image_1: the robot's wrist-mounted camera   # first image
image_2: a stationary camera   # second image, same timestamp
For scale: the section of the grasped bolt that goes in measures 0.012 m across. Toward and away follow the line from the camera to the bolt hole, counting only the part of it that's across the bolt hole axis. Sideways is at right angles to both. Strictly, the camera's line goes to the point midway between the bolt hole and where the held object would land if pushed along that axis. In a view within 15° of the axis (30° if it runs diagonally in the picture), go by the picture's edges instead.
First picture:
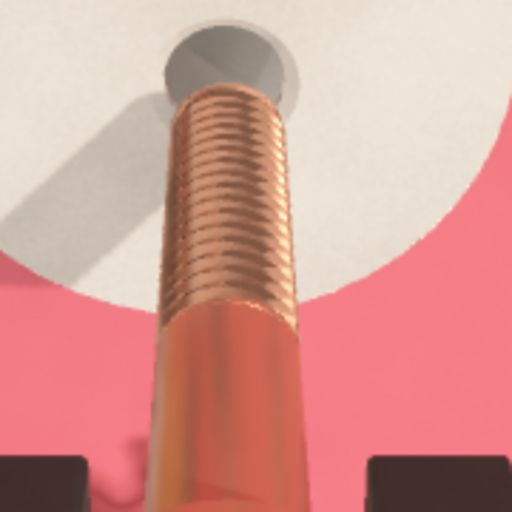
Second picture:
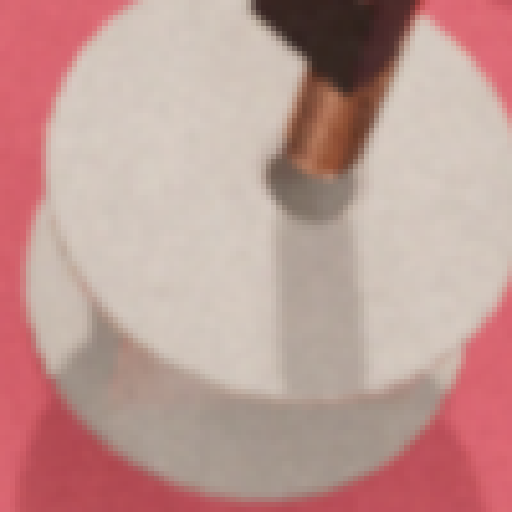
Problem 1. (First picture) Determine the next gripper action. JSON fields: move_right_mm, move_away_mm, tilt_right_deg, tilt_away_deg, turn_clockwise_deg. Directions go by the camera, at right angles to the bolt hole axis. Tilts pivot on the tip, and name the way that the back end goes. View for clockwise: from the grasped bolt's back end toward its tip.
{"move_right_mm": -0.3, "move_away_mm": 0.5, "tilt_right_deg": 0, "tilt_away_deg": 0, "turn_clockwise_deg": 0}
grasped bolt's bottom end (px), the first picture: [227, 130]
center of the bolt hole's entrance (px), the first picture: [224, 85]
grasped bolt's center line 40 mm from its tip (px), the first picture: [227, 426]
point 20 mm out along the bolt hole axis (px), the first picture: [223, 194]
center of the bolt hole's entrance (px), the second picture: [313, 175]
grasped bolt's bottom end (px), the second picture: [323, 141]
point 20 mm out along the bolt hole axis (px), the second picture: [337, 110]
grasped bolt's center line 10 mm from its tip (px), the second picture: [335, 107]
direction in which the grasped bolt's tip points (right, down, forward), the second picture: [-0.04, 0.52, 0.85]
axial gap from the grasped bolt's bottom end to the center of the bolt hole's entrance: 9.7 mm
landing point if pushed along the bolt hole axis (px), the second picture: [312, 172]
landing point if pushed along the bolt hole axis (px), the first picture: [227, 81]
